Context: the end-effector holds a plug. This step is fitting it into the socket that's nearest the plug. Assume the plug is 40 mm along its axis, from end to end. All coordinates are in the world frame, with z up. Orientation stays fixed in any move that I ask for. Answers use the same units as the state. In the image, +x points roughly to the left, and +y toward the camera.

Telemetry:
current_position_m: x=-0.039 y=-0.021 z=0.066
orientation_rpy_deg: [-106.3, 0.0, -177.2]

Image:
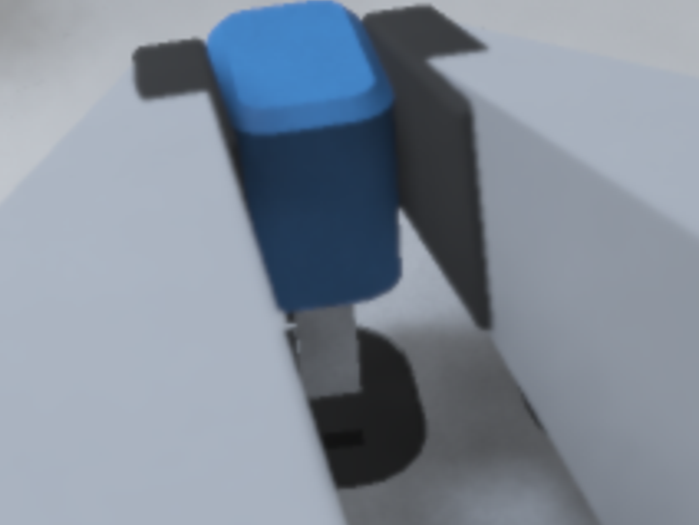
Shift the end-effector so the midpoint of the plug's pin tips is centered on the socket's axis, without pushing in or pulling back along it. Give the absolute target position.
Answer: x=-0.039 y=-0.021 z=0.066
